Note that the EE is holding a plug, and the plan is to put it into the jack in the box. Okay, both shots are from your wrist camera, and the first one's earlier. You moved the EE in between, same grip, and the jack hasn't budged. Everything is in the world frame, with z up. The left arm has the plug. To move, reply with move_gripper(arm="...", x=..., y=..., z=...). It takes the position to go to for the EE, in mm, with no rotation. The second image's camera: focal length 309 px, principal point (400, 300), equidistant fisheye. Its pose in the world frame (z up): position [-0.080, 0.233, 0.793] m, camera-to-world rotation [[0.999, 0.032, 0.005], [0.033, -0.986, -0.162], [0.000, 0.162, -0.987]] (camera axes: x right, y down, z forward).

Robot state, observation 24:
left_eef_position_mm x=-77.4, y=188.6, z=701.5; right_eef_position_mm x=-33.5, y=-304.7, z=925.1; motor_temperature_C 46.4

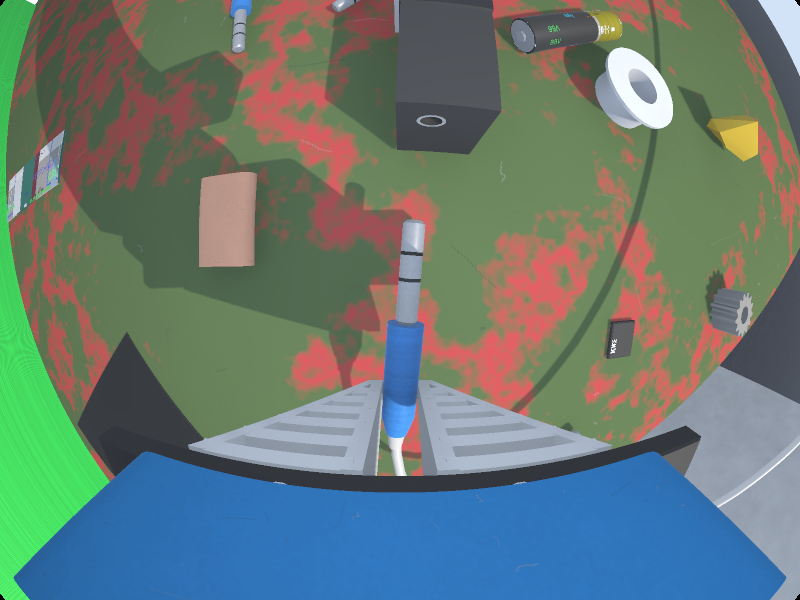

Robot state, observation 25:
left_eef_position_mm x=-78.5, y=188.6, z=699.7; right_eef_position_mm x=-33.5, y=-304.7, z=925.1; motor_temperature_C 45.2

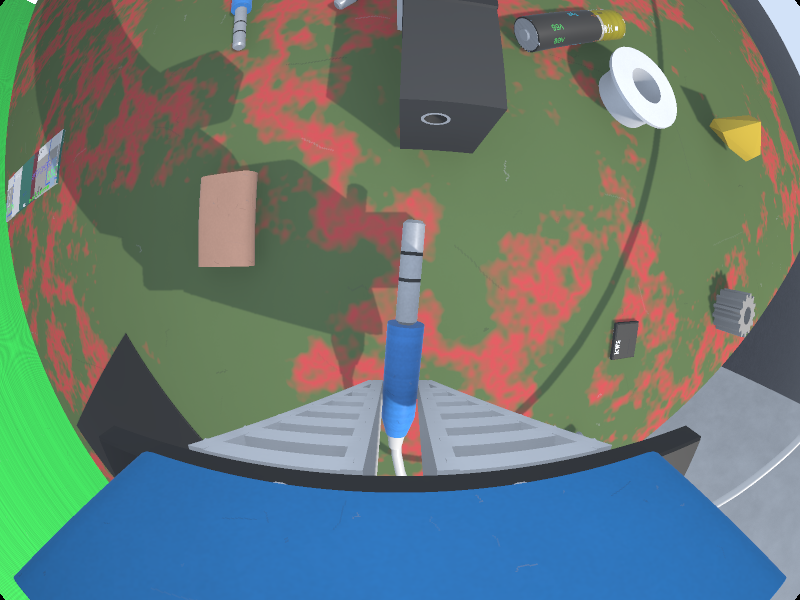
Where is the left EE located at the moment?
x=-78.5, y=188.6, z=699.7

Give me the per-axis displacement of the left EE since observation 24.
x=-1.1, y=0.0, z=-1.8

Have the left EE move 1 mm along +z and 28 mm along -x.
move_gripper(arm="left", x=-106.5, y=188.6, z=700.7)
